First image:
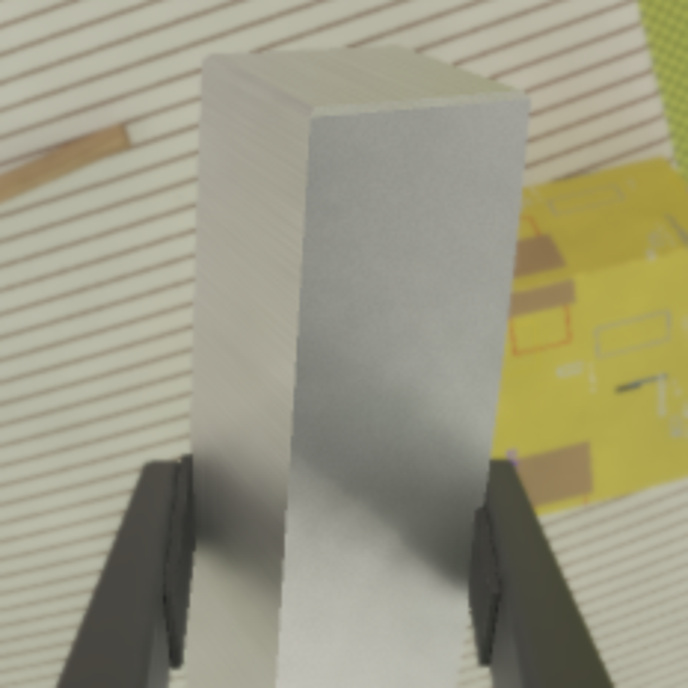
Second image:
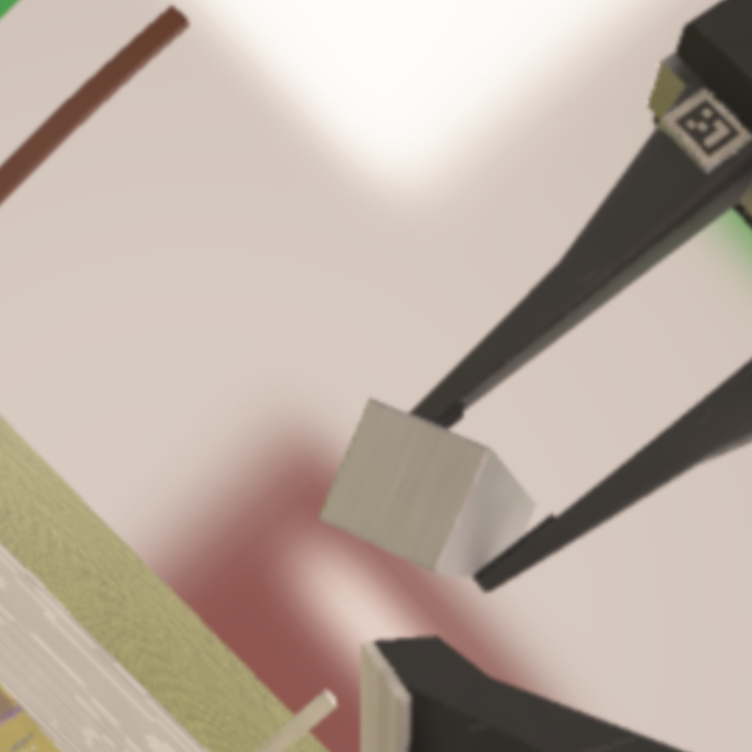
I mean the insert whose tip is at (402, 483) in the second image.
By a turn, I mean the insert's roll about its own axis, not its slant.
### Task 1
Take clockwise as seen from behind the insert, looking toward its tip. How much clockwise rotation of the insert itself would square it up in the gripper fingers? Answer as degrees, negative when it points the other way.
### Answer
-28
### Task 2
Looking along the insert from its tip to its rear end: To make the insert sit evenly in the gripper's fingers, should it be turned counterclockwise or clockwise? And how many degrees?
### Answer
28 degrees clockwise
